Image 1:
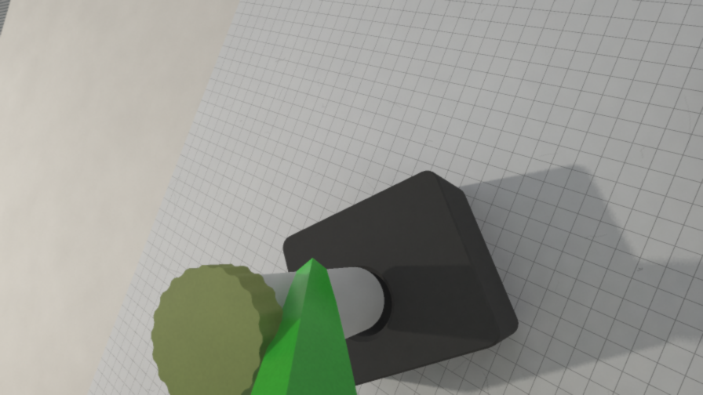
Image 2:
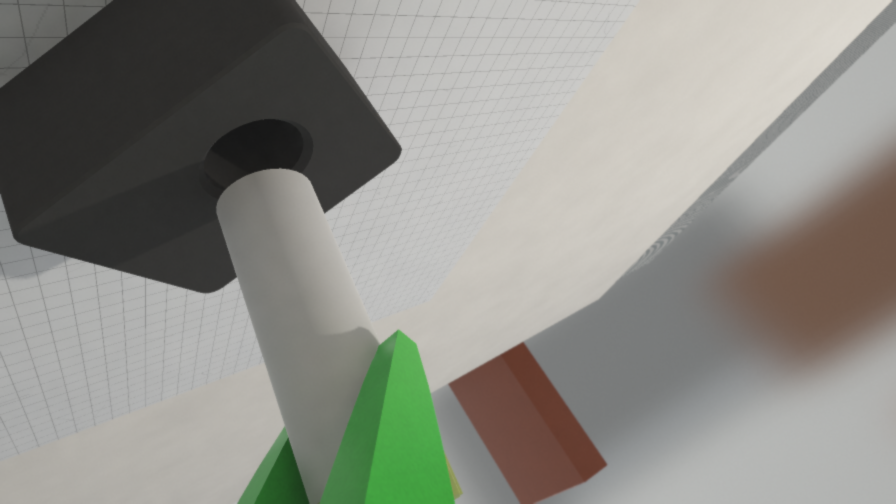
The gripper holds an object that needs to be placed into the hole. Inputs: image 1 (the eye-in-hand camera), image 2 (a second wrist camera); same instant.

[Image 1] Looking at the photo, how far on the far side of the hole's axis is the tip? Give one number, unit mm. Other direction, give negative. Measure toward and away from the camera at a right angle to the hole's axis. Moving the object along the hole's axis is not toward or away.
-3
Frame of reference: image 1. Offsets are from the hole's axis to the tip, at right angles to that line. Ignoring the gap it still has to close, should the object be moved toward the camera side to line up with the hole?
No
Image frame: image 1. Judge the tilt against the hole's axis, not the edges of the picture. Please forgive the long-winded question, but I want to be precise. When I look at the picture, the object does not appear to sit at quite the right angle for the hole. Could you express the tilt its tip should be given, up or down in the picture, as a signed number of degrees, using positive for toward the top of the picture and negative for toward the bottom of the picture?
-3.7°
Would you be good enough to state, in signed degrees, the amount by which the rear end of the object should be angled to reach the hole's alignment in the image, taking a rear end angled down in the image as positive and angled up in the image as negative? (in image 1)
-3.7°
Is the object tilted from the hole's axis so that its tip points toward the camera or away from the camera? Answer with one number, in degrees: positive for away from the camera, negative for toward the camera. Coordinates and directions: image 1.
+5.7
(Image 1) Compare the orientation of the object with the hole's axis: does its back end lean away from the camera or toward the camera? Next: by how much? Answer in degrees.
5.7 deg toward
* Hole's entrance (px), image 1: (360, 303)
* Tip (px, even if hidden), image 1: (355, 298)
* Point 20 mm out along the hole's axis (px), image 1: (335, 305)
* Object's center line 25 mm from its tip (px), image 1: (326, 305)
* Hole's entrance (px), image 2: (258, 162)
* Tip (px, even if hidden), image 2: (265, 198)
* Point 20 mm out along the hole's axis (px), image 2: (290, 219)
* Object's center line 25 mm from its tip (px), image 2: (294, 277)
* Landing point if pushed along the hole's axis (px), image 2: (250, 172)
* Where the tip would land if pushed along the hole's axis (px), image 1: (366, 297)
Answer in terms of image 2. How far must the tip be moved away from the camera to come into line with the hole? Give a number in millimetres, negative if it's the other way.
-2
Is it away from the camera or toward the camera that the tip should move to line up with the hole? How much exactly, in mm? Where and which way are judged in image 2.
2 mm toward
